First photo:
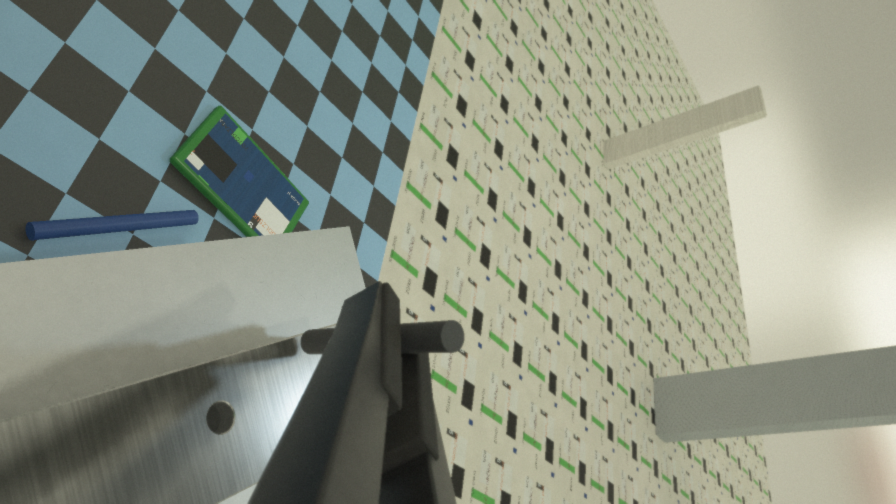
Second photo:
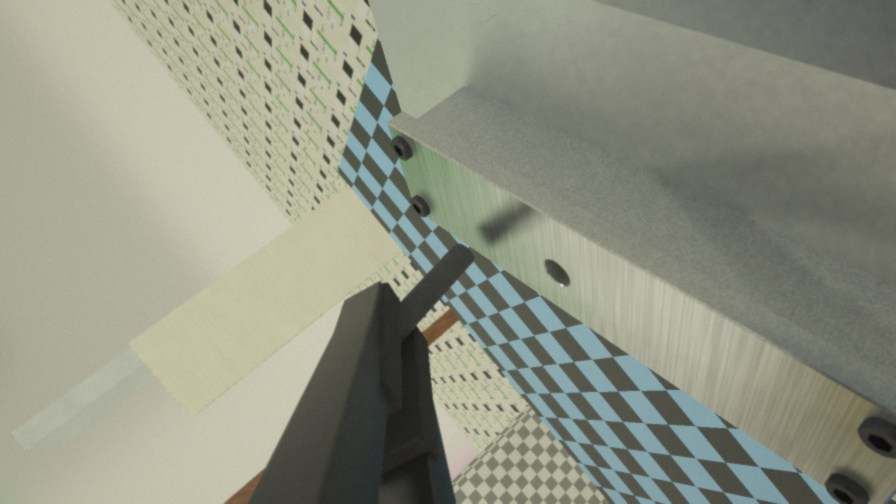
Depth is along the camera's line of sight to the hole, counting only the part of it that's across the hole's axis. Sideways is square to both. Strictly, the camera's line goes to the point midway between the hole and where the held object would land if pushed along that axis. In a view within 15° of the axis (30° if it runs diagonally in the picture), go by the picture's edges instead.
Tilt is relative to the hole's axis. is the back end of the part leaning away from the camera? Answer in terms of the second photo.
no

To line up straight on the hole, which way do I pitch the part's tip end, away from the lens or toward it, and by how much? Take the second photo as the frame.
Toward the lens, 12°

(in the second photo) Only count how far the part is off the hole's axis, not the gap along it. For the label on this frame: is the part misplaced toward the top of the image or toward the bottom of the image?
Top

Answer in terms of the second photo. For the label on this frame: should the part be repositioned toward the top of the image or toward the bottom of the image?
Bottom

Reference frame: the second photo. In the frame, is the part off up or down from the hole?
up

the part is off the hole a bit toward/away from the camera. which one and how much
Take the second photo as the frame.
away, 26.4 mm

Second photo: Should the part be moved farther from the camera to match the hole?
No

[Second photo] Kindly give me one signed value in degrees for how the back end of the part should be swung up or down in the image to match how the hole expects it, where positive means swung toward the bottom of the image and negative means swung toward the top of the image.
-7°
